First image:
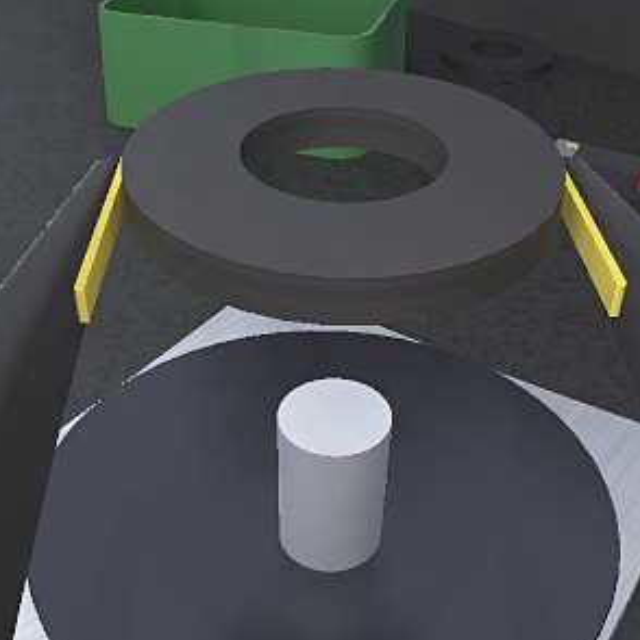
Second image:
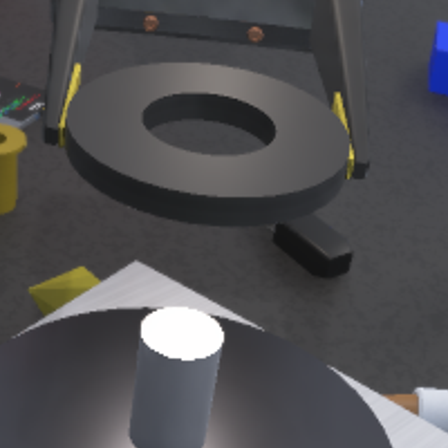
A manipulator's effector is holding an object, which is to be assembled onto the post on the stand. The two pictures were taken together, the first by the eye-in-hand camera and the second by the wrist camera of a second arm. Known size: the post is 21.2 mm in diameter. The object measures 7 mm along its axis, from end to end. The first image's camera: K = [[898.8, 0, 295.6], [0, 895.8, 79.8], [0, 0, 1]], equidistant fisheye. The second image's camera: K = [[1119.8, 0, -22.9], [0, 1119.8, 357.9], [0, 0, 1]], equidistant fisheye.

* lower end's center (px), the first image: (342, 193)
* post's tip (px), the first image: (334, 415)
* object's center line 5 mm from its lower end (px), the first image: (343, 164)
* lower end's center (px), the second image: (205, 150)
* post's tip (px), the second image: (182, 332)
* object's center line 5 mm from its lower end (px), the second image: (208, 131)
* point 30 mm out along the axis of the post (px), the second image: (195, 233)
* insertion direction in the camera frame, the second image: [0.00, 0.77, 0.64]
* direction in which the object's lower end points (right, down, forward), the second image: [0.01, 0.77, 0.64]
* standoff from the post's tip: 50.5 mm
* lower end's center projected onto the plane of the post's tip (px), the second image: (183, 323)
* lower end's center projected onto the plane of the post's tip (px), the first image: (334, 430)
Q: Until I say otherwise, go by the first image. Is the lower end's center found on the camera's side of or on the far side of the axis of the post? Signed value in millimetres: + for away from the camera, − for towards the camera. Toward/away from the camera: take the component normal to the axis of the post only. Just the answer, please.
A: -4.0
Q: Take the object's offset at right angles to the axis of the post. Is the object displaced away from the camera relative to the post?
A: No
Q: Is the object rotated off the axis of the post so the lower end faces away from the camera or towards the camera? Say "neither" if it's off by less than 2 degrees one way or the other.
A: neither
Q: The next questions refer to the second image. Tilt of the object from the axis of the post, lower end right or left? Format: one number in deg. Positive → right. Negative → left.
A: 0
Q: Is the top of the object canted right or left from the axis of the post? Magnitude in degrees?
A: 0 degrees
